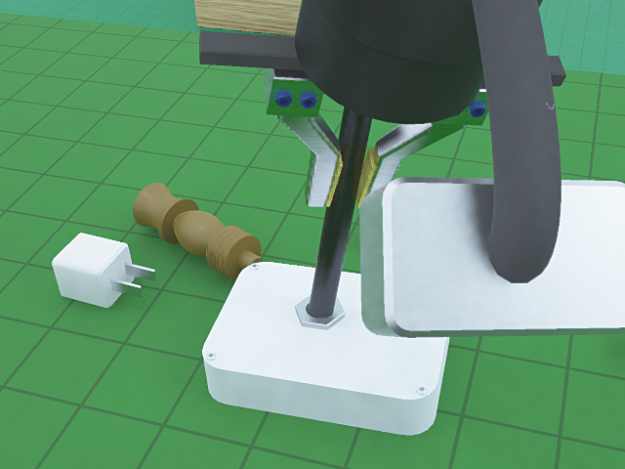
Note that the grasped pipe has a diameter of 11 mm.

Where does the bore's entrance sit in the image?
(319, 308)
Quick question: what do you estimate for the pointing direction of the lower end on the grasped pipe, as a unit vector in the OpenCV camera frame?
[-0.14, 0.80, 0.58]
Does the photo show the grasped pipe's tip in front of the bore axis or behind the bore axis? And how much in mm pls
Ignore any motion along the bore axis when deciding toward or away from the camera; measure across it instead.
2.8 mm in front
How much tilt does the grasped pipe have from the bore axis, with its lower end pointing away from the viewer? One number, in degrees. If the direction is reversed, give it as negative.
-0.7
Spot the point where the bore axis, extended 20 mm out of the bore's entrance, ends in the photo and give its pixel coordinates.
(318, 272)
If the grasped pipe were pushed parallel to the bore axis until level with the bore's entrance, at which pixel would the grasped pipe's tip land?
(321, 312)
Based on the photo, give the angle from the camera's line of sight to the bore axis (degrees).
48.0
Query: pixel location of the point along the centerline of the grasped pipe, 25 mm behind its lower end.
(329, 263)
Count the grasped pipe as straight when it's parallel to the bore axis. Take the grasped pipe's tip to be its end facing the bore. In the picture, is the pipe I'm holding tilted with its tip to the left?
Yes
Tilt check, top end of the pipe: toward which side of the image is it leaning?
Right
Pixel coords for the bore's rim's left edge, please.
(305, 309)
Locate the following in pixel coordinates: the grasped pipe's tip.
(321, 309)
